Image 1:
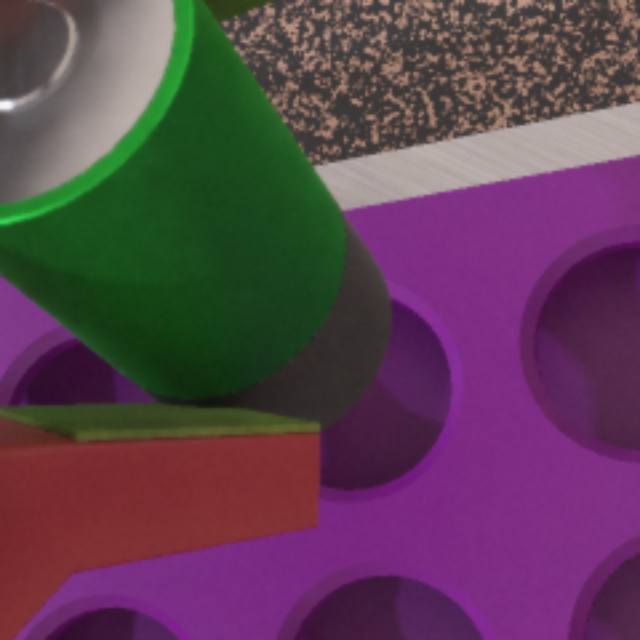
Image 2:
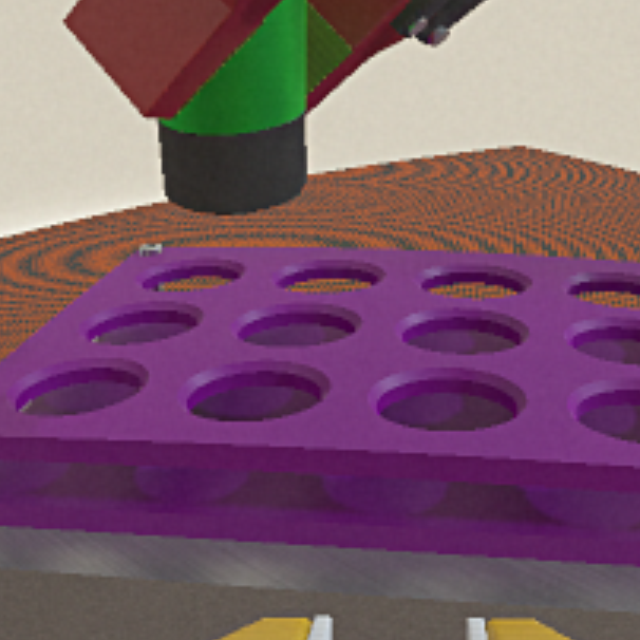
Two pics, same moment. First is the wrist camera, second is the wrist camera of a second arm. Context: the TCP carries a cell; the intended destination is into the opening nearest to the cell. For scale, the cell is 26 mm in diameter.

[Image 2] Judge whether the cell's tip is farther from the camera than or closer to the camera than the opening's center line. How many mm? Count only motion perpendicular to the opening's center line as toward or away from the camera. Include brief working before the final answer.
Image 2: tip at (235, 184), opening at (253, 389)
Image 1: tip at (271, 331), opening at (348, 386)
Let g be the gap along the axis, d the offset away from image 2's camera, and s the offset to the right in image 2
s ≈ -1.0 mm
In image 2 it looks 37.7 mm out along the axis: 0.92 g + 0.39 d = 37.7
In image 1 it looks 9.7 mm out along the axis: 0.26 g - 0.81 d + 0.53 s = 9.7
Solving: g = 40.8 mm, d = 0.5 mm
Final answer: Farther, 0.5 mm
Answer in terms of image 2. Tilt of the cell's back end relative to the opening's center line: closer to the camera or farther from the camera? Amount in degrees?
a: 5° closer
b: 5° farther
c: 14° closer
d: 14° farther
c
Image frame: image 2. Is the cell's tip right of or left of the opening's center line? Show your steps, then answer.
Tip at (235, 184), opening at (253, 389)
Gap along the axis ≈ 40.7 mm
Pushed straight in, it lands at (248, 388)
Its miss has a component of 5.2 px left
Scale that way ≈ 5.11 px/mm
Offset = 5.2 / 5.11 = 1.0 mm
Final answer: Left
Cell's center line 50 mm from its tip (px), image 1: (25, 61)
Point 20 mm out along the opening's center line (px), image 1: (310, 362)
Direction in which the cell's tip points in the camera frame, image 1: [0.36, 0.43, 0.83]
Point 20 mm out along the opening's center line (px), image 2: (247, 291)
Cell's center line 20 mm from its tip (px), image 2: (229, 81)
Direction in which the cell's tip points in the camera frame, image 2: [-0.05, 0.69, 0.72]
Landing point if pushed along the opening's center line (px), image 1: (357, 387)
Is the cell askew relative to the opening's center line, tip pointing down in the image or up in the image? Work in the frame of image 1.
Down
